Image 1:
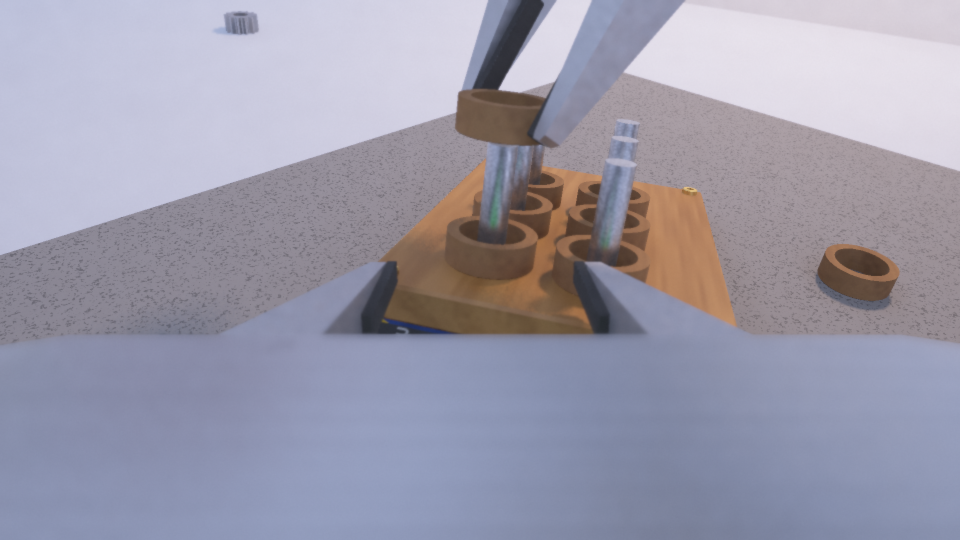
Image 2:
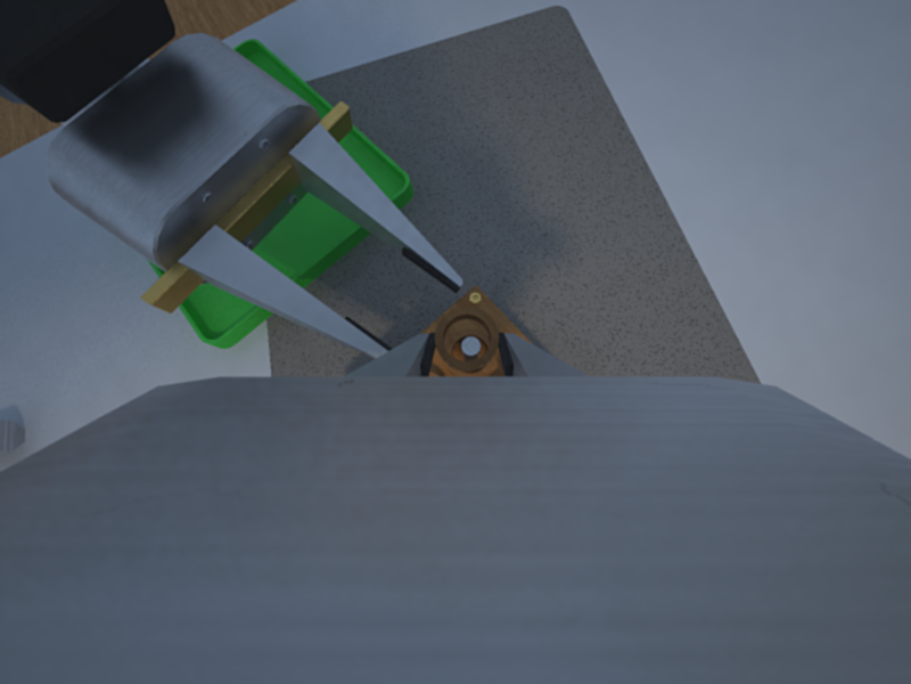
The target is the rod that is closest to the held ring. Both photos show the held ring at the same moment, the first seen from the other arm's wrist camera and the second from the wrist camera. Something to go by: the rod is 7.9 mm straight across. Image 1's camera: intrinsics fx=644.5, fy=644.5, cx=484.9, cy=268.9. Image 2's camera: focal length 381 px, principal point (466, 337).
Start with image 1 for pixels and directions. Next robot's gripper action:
It's lined up and straight, so slide it straight on.
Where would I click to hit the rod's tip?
(503, 143)
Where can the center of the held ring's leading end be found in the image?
(503, 133)
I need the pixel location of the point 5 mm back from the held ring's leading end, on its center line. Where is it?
(506, 113)
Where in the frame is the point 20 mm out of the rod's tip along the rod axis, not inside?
(513, 62)
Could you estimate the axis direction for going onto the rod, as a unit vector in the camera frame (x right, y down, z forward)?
[-0.11, 0.91, 0.41]
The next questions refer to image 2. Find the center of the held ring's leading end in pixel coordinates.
(466, 341)
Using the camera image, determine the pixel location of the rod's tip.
(471, 346)
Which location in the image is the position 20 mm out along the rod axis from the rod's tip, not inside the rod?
(471, 337)
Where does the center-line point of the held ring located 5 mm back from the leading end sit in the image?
(466, 339)
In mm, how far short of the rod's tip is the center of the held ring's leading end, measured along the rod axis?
3.0 mm
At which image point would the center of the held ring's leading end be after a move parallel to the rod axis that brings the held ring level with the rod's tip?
(466, 342)
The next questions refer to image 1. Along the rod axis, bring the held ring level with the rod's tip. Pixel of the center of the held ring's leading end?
(502, 145)
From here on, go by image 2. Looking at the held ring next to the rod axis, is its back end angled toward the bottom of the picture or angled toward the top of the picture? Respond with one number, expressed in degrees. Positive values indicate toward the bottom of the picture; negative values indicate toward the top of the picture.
0.0
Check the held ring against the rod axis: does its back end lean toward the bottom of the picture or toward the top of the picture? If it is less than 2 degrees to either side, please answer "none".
none
